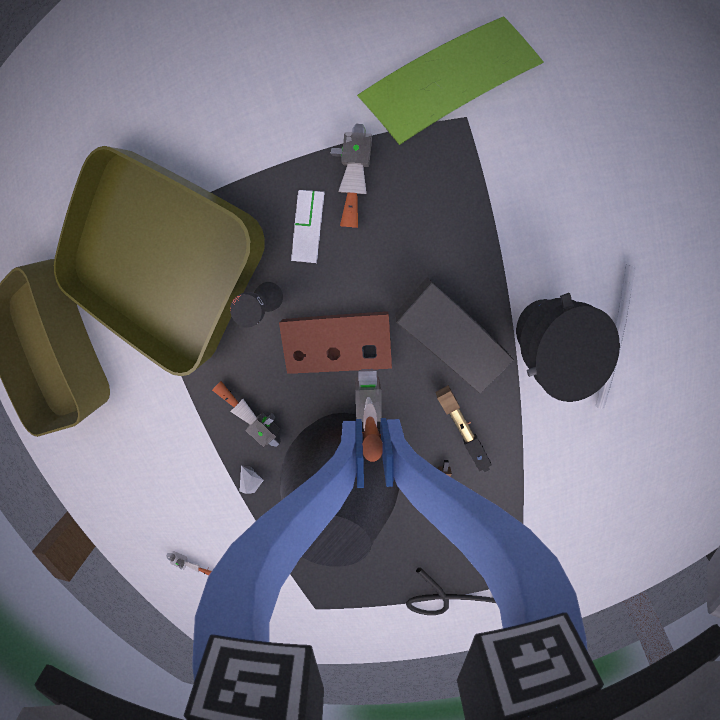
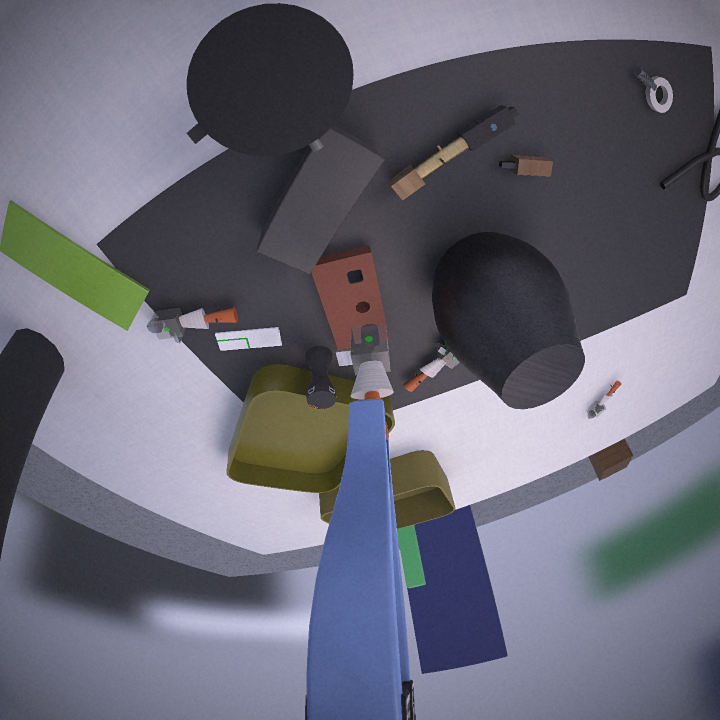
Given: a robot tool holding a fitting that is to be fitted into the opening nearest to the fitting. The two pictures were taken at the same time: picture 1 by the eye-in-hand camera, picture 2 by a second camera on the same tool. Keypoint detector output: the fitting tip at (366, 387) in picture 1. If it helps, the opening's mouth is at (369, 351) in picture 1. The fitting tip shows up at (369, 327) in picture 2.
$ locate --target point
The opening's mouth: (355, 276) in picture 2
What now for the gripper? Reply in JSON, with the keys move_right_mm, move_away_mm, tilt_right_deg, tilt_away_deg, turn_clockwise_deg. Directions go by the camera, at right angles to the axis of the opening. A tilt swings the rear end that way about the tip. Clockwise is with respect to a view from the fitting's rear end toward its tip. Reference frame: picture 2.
{"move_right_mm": -2.3, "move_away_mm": 1.0, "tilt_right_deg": 6, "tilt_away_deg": 5, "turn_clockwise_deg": -3}
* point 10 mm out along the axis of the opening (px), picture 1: (368, 357)
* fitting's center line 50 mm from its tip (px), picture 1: (370, 427)
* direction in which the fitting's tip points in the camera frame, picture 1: [-0.01, -0.25, 0.97]
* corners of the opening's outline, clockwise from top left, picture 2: (346, 272), (360, 269), (363, 280), (349, 284)
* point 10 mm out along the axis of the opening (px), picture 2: (356, 285)
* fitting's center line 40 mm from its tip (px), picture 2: (371, 383)
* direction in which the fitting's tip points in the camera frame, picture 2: [0.00, -0.66, 0.75]
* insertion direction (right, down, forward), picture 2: [-0.12, -0.71, 0.70]
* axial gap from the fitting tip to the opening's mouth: 51 mm
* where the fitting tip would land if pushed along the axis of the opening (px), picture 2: (358, 274)
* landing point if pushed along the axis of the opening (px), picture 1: (371, 354)
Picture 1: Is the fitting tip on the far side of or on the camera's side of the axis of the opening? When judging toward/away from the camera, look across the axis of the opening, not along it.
far side
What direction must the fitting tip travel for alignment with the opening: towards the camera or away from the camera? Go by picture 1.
towards
